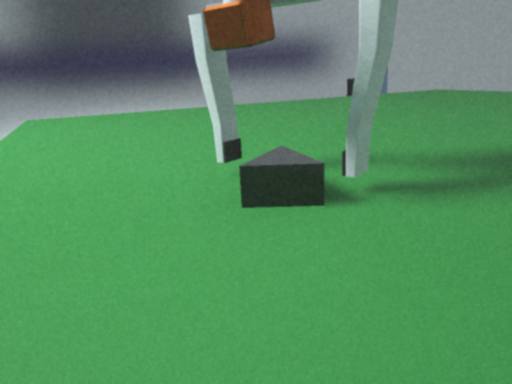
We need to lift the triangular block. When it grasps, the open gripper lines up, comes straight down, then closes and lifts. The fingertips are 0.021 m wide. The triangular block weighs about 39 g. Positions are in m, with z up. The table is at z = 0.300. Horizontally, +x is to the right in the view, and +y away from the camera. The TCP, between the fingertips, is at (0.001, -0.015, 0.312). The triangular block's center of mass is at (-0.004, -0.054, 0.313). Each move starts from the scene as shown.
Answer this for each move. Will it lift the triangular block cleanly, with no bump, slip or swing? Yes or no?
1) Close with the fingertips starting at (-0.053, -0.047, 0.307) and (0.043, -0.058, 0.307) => Yes
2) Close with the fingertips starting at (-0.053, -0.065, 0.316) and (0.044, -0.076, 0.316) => Yes
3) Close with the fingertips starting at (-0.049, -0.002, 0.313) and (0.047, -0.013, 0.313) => Yes
